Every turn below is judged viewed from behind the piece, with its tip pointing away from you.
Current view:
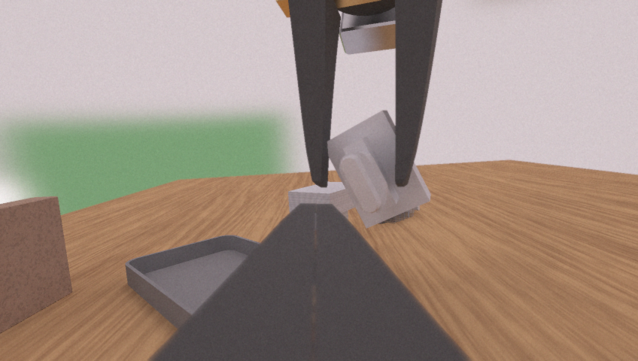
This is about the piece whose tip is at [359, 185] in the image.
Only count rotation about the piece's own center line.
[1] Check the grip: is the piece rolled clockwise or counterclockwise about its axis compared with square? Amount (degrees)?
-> 25° clockwise

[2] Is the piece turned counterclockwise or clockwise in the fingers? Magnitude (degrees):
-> 25° clockwise
